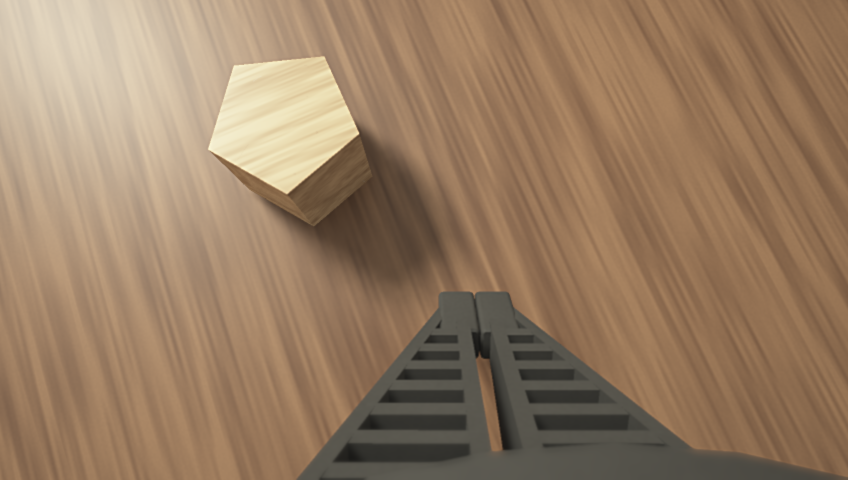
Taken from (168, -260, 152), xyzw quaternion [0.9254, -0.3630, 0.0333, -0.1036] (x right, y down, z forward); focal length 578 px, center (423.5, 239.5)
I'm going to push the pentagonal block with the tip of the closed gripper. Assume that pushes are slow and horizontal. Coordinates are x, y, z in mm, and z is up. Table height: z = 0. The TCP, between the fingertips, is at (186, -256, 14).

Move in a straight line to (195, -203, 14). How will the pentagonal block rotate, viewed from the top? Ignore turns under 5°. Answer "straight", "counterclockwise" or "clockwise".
counterclockwise

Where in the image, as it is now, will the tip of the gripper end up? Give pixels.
(359, 128)

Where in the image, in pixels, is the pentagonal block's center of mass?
(297, 143)
